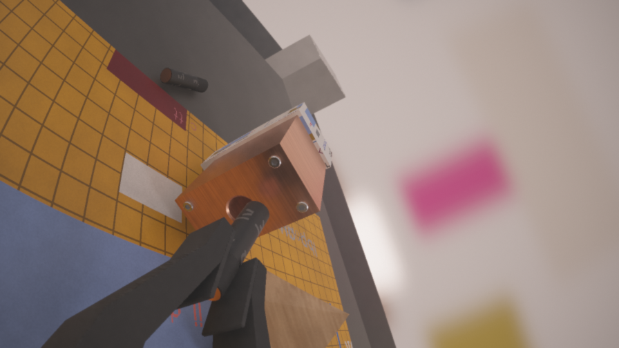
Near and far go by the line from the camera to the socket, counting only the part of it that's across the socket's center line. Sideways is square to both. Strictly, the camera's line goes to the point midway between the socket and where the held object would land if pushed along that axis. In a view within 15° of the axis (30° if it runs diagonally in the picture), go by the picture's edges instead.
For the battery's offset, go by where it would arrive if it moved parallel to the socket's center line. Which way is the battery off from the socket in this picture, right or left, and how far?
Right, 5.9 mm

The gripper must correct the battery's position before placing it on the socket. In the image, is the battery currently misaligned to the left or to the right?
To the right

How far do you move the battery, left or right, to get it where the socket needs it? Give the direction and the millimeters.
5.9 mm left

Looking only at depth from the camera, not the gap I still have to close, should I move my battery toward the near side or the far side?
Toward the far side.

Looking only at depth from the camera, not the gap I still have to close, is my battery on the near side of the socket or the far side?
It's on the near side.

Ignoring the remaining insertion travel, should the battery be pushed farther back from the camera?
Yes.

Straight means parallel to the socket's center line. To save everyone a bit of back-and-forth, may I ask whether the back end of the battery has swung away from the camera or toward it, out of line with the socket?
Away

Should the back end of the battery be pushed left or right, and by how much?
Right, 5°

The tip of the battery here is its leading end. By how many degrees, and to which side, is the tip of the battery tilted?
5° to the right

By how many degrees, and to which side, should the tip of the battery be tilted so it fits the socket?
5° to the left
